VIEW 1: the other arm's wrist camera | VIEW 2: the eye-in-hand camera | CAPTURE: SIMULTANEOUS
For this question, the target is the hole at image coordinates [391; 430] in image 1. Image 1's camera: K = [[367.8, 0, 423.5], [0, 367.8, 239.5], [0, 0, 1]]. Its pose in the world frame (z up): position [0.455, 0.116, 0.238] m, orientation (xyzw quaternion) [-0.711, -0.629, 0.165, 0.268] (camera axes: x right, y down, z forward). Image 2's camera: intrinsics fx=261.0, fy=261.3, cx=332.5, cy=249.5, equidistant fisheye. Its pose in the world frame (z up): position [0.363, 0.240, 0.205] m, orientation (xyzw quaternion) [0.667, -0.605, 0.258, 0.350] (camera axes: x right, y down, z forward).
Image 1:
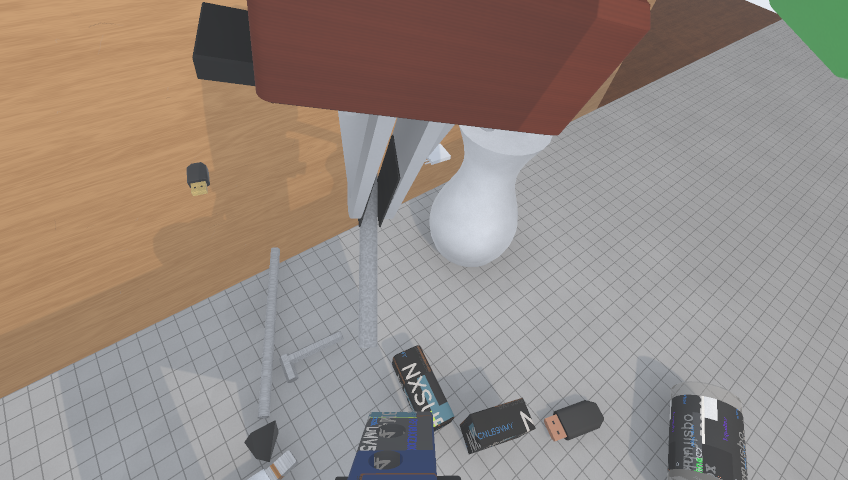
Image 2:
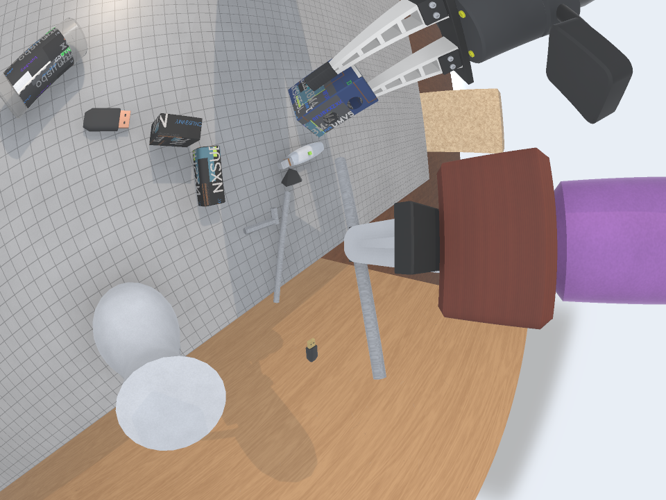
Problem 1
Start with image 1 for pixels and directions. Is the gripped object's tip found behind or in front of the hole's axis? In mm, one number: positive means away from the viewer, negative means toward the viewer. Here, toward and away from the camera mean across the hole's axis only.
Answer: 8.7
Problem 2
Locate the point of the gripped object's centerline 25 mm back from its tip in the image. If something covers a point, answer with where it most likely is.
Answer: (368, 279)
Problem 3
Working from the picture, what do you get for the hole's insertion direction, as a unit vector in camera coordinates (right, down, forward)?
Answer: [0.00, 1.00, -0.05]
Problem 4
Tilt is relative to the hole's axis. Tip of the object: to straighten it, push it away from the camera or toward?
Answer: Away
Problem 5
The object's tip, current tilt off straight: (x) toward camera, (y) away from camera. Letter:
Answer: x
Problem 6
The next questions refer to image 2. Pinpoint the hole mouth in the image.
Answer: (330, 118)
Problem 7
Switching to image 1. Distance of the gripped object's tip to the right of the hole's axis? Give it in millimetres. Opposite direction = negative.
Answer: -8.4
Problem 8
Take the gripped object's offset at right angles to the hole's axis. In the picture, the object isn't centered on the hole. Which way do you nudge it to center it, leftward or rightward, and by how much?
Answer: Rightward, 8.4 mm
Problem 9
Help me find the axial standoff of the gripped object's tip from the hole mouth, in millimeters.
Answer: 26.9 mm
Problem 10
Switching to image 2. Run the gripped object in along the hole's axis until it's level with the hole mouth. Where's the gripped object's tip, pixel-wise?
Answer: (329, 131)
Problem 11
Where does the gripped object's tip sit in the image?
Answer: (340, 160)
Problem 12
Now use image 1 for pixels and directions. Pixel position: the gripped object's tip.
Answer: (367, 346)
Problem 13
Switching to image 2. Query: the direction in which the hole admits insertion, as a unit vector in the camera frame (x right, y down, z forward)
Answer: [-0.26, -0.91, 0.33]
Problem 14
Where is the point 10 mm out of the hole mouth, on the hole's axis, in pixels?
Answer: (335, 128)
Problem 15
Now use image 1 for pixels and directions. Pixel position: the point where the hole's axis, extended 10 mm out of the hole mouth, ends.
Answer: (391, 401)
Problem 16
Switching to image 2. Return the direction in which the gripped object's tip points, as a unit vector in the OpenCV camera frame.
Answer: [-0.16, -0.96, 0.25]
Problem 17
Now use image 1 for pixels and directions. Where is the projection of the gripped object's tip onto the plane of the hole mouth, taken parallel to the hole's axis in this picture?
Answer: (367, 421)
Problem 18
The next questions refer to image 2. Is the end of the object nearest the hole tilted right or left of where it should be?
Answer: right
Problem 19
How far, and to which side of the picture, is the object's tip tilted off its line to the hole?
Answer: 7° to the right
